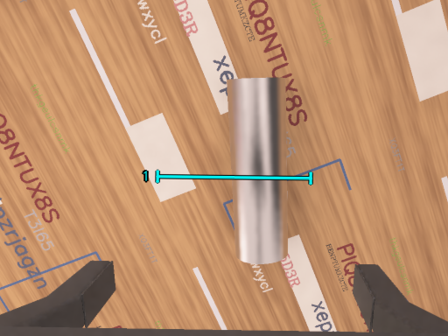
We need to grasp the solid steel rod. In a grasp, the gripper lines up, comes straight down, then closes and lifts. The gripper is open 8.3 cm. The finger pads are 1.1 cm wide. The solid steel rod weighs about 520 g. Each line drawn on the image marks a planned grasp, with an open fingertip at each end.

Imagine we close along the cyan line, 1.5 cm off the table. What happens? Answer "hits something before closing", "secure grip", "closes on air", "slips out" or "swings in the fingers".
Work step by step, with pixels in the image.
Open fingertips: [157, 176] and [310, 178]
Way in: clear.
The fingers overlap it by 1.5 cm from their tips.
Width at the pads: 2.9 cm
Once gripped, the pads press on it head-on.
Weight: about 520 g
Center of mass: [259, 171], 0.4 cm horizontally from the middle of where it's gripped
The pads can hold that.
Answer: secure grip
